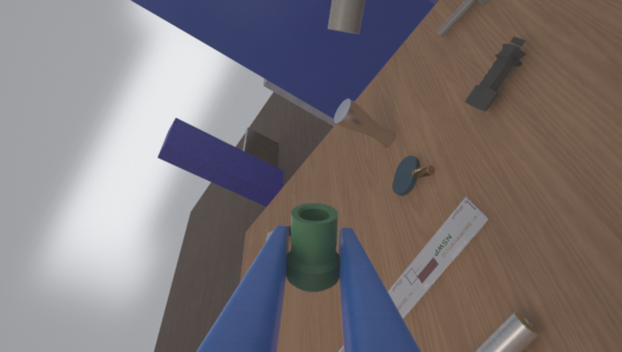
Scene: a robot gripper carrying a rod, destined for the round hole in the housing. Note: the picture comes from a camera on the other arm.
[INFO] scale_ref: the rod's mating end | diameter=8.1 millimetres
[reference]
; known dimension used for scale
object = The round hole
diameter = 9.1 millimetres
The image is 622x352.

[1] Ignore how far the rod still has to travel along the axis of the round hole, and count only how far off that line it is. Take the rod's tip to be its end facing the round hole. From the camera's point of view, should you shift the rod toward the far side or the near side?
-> The far side
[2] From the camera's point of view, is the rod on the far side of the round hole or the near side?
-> The near side
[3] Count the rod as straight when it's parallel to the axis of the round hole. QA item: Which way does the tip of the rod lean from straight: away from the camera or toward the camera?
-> The tip leans 4.3° toward the camera.
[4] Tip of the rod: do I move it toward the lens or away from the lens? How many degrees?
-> Away from the lens, 4.3°
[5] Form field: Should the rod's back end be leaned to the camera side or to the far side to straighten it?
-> The back end should be leaned 4.3° to the camera side.
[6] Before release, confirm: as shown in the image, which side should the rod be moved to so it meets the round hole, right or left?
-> Left
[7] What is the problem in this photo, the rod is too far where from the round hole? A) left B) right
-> B
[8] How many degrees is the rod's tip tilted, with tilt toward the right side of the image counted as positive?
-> -7.1°
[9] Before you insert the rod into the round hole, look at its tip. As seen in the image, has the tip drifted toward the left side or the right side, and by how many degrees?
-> The left side, 7.1 degrees
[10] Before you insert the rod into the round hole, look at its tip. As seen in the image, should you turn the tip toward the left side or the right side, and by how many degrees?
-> The right side, 7.1 degrees
